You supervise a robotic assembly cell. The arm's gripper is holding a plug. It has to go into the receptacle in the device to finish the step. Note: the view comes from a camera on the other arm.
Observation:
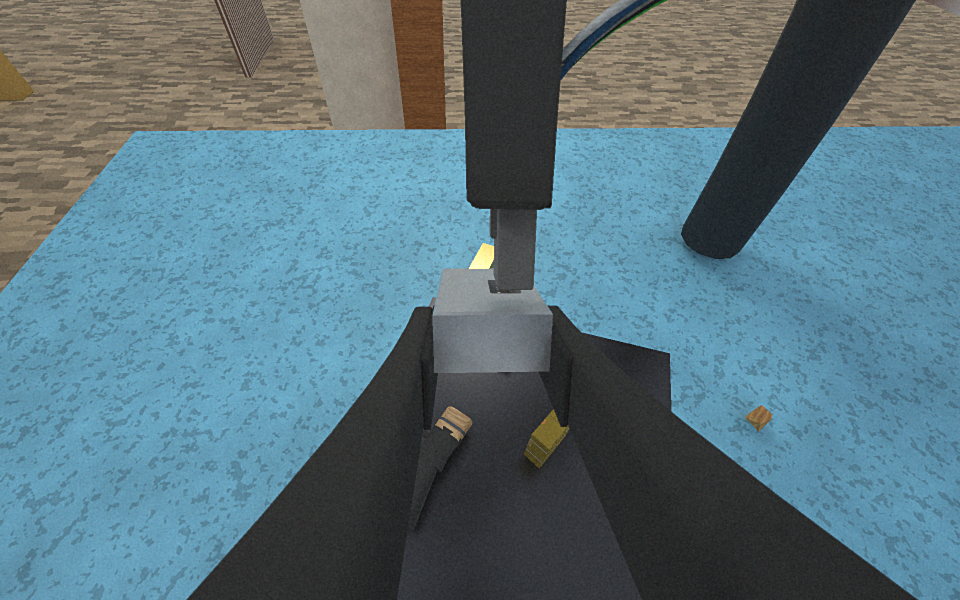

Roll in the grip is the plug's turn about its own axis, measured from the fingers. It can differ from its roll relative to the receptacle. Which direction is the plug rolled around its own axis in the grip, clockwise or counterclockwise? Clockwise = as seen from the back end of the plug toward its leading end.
Counterclockwise
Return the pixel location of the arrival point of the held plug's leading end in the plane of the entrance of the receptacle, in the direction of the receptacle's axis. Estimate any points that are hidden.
(511, 304)
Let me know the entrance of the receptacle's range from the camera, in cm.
12.0 cm
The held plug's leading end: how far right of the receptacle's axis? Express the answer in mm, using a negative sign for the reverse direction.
2.3
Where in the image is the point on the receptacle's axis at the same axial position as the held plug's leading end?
(504, 266)
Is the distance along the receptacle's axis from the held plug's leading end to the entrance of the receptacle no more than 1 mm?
No
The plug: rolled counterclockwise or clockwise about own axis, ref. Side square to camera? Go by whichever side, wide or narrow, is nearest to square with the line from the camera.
Counterclockwise
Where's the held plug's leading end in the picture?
(512, 282)
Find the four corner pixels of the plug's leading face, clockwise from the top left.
(493, 275), (524, 275), (534, 290), (497, 290)
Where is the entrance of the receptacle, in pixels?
(503, 286)
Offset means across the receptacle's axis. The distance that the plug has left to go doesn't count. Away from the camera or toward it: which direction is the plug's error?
Toward the camera.
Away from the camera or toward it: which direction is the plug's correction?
Away from the camera.
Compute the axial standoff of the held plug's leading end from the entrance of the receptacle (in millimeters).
5.9 mm
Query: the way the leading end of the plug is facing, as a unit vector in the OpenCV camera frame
[0.00, 0.96, 0.30]
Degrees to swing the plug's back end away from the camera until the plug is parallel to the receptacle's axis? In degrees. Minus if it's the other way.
0
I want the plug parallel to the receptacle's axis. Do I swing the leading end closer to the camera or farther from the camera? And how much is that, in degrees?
0°
